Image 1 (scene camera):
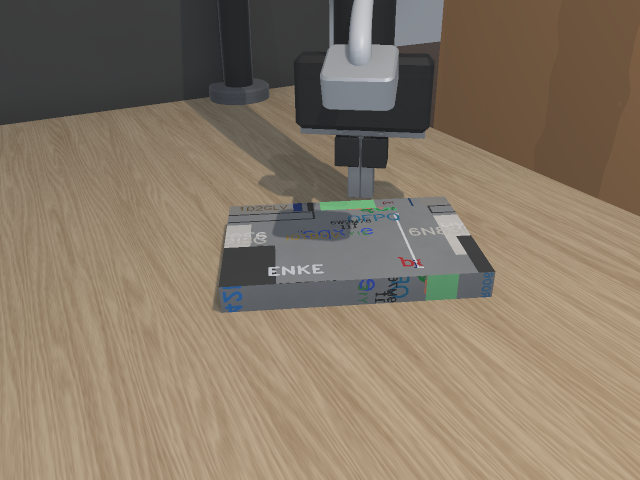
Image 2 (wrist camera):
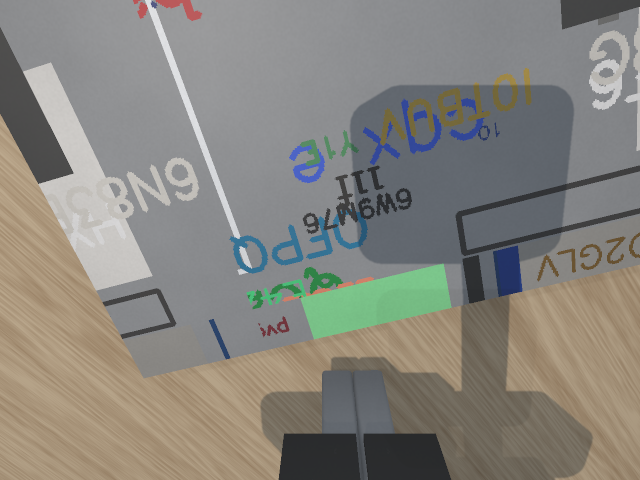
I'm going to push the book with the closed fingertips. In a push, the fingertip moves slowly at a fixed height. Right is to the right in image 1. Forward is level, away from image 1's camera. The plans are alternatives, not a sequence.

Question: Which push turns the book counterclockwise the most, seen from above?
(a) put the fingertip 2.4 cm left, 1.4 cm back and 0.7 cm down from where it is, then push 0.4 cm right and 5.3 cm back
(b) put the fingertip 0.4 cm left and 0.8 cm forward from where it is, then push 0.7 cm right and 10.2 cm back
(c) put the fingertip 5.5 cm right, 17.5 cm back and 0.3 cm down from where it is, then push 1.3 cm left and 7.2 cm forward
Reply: (c)

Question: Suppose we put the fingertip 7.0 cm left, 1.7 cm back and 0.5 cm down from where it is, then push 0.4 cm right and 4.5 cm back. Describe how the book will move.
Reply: It slides, and turns counterclockwise by about 15° (seen from above).

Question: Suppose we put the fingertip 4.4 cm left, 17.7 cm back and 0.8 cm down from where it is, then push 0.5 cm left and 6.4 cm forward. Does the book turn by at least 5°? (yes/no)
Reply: yes

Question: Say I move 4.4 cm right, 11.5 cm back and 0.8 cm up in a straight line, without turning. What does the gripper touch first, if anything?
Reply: The book

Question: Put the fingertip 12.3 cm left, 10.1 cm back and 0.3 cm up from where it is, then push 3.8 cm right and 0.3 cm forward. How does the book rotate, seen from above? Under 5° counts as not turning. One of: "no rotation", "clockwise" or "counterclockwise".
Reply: no rotation

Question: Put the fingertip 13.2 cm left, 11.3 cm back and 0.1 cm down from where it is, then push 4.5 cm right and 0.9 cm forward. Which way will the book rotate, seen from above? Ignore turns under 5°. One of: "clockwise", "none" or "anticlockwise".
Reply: none

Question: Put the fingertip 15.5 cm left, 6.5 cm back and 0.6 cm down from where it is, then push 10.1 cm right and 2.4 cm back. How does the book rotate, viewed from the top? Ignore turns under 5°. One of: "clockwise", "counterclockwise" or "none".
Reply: none

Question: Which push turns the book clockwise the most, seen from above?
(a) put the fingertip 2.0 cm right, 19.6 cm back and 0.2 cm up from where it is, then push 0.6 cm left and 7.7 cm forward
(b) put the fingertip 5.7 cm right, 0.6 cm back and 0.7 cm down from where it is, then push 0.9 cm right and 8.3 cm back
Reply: (b)
